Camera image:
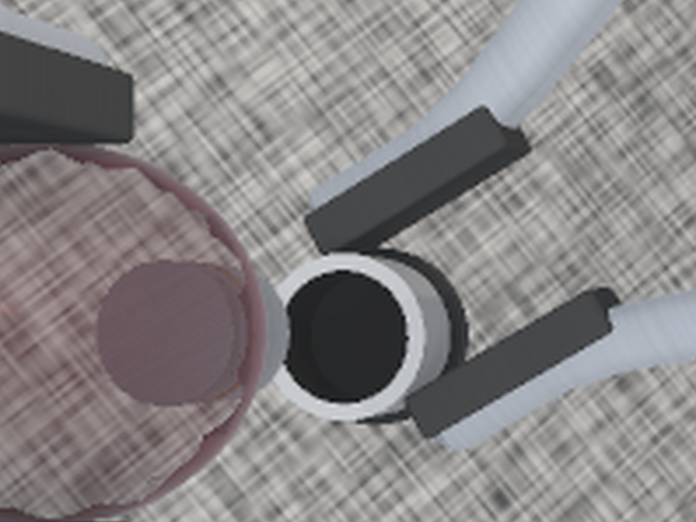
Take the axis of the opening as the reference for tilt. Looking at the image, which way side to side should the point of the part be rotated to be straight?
Left

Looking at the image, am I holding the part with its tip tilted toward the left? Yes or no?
No

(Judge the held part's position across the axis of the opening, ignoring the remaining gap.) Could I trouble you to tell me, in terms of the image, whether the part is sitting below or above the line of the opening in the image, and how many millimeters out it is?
Above, 1 mm

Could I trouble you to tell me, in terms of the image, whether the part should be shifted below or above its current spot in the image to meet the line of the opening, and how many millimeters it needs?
Below, 1 mm

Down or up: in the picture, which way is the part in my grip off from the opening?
up

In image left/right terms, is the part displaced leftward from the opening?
Yes

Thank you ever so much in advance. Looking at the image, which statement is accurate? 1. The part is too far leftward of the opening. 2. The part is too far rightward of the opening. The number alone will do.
1

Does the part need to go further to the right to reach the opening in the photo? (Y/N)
Y
